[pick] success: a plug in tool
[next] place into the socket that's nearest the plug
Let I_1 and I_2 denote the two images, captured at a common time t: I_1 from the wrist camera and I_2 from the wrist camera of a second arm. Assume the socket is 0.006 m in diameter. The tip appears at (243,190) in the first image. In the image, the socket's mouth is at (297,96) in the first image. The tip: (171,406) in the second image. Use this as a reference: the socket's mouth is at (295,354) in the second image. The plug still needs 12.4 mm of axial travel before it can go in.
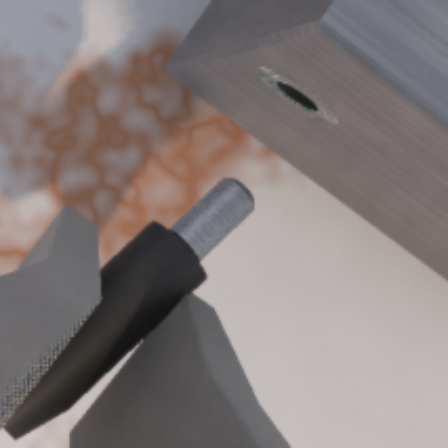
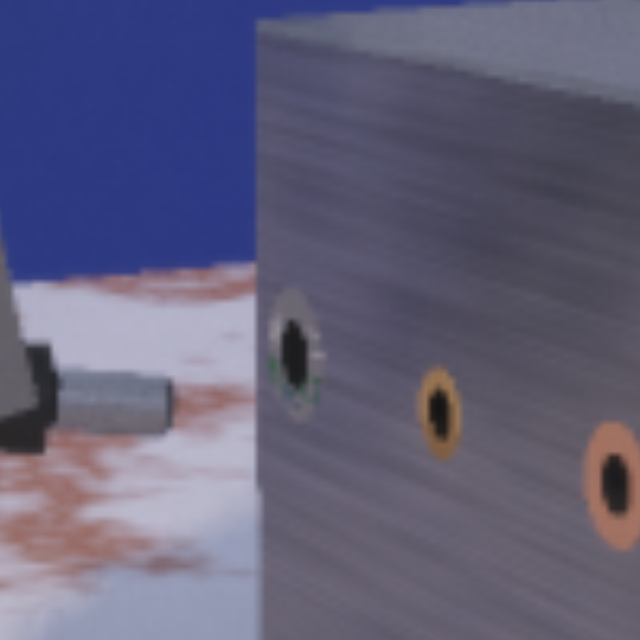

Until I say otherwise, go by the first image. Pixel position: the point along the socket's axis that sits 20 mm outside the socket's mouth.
(200,233)
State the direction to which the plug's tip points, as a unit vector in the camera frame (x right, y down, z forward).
[0.72, -0.68, 0.13]
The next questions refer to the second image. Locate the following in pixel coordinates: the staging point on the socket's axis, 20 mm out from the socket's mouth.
(80,375)
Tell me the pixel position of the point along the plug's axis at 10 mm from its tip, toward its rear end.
(56,399)
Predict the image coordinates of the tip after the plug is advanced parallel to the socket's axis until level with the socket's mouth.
(304,393)
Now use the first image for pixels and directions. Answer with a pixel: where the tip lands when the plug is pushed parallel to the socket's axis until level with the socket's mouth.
(302,106)
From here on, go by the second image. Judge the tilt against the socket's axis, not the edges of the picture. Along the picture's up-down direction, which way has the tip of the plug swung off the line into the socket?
Downward
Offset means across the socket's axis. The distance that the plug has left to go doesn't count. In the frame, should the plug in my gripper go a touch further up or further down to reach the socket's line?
up
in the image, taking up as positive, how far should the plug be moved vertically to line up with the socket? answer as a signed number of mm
+3.5 mm
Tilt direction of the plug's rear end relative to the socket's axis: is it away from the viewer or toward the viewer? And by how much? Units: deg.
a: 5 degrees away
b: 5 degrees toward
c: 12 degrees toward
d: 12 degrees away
d
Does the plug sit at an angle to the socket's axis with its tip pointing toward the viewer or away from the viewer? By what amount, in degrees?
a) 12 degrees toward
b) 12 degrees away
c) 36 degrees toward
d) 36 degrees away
a
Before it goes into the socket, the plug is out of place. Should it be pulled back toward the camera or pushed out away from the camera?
Pushed out
